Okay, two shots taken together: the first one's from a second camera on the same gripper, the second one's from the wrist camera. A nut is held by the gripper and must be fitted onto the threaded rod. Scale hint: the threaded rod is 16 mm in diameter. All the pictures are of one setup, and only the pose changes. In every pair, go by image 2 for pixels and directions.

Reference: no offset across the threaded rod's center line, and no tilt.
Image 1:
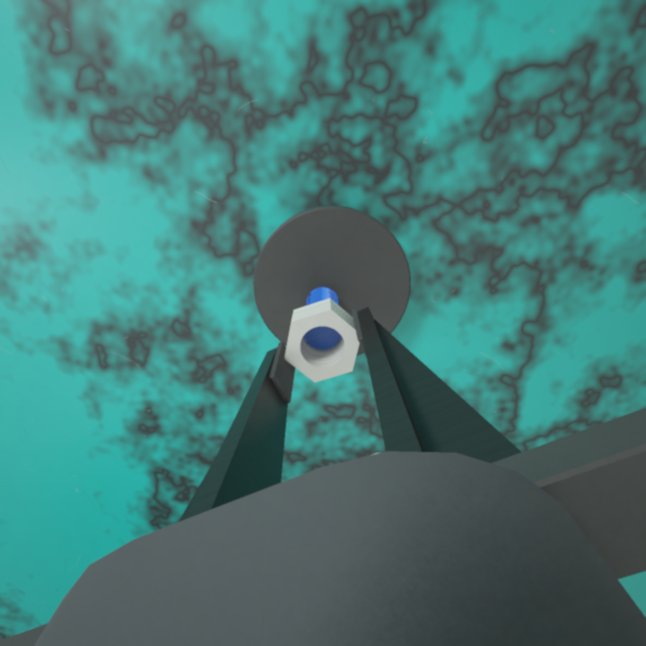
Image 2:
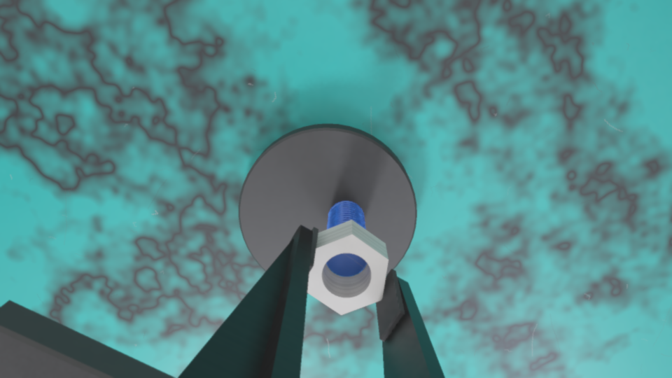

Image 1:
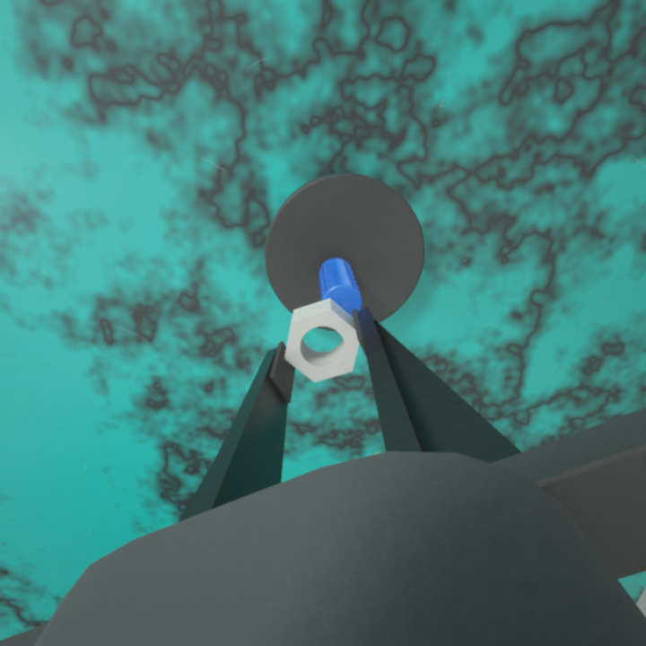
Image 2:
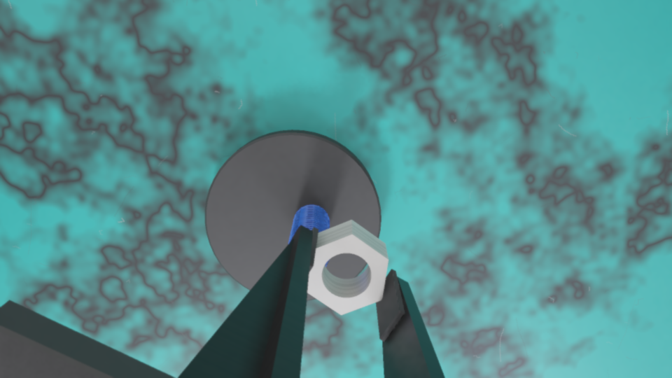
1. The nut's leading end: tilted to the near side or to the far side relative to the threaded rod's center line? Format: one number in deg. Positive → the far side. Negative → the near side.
-4
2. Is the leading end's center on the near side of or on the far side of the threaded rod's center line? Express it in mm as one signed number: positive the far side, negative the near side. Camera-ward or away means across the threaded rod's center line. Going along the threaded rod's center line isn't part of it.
0
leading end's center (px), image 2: (346, 258)
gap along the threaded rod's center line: 3 mm

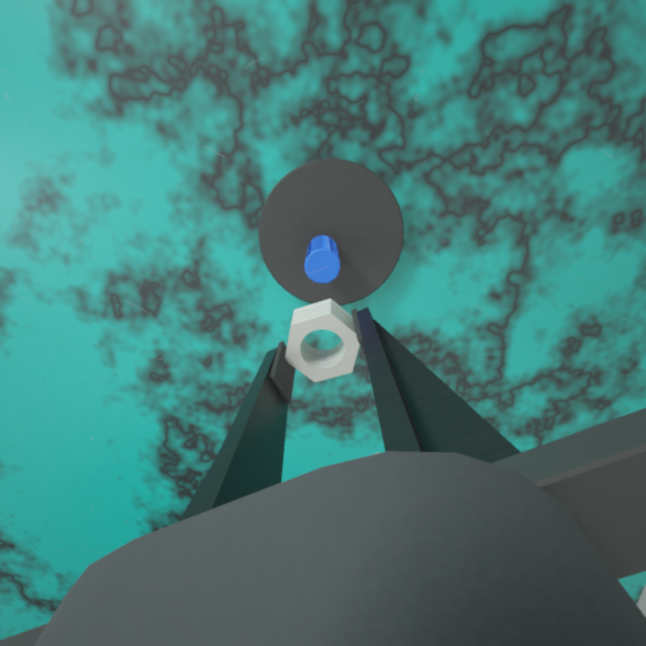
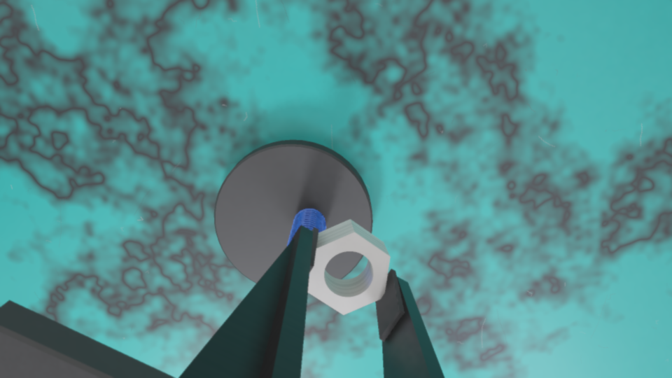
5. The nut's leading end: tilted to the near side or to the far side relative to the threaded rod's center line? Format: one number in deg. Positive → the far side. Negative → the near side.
3
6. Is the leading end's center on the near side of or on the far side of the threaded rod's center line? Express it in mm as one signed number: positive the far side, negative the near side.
-14
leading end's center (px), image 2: (345, 258)
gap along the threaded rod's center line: 25 mm
